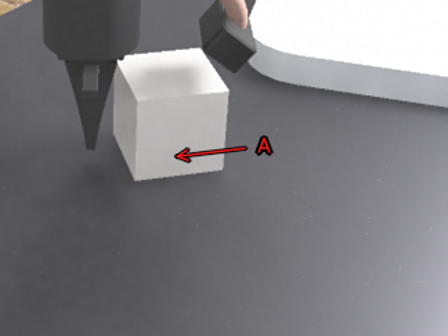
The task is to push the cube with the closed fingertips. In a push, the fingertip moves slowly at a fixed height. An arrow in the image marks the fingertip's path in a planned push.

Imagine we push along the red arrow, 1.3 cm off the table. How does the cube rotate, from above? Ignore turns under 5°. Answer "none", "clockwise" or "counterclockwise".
clockwise
